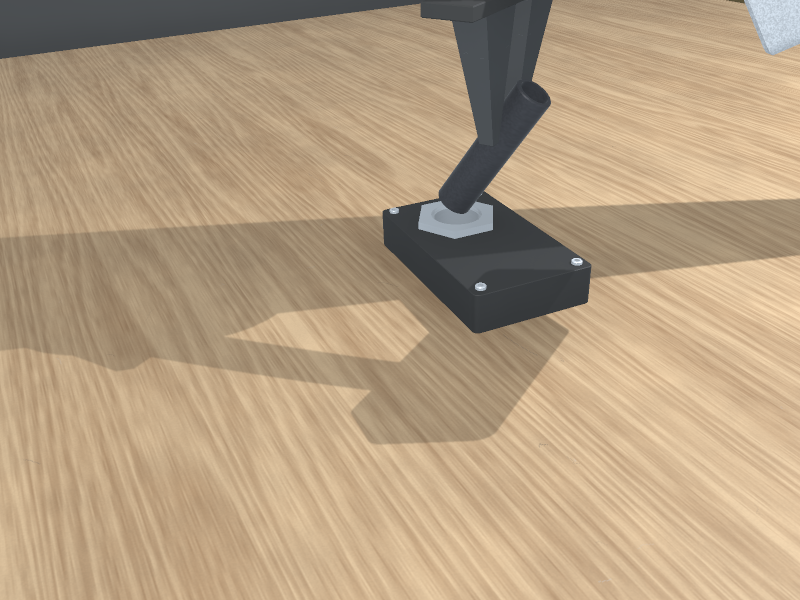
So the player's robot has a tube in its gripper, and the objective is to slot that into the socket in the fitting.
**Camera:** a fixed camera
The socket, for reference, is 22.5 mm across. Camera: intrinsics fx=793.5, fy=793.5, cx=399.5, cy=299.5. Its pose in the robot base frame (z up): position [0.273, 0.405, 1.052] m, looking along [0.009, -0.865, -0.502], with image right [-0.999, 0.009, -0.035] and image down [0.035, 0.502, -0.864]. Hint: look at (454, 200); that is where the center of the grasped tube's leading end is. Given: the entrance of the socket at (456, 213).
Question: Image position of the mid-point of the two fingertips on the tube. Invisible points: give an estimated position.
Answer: (499, 137)

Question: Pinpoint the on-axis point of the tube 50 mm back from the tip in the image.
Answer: (508, 127)

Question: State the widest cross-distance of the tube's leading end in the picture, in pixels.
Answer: 36 px

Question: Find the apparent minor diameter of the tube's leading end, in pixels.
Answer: 20 px

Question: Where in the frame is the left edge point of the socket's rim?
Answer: (434, 214)

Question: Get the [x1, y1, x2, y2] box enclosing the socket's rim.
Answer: [434, 205, 478, 223]

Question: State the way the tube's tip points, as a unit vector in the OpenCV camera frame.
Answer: [-0.45, 0.58, 0.67]

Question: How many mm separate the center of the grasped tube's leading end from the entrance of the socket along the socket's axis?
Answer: 7.2 mm

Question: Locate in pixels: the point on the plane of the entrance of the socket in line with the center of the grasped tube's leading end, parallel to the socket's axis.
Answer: (454, 213)

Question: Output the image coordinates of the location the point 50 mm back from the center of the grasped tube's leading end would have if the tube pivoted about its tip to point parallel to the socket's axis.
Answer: (453, 102)

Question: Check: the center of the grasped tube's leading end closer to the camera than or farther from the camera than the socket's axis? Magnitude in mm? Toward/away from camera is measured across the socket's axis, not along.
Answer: farther, 0.6 mm

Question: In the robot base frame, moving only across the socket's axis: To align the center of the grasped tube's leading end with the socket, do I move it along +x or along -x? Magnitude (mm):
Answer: -x, 1.2 mm

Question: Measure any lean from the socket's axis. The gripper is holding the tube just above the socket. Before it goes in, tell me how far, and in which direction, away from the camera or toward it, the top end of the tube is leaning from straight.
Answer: 17 degrees, toward the camera

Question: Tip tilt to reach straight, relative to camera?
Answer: 17° toward the camera.

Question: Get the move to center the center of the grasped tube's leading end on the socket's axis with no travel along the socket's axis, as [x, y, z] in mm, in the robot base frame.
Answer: [-1.2, 0.7, 0.0]

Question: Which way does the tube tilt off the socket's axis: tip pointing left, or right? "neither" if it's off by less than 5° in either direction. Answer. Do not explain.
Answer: left

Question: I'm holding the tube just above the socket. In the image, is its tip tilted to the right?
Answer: No

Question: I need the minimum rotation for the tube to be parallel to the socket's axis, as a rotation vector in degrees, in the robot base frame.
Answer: [18, 29, 0]

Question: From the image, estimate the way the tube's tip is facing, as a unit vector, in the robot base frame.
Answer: [0.48, -0.29, -0.83]
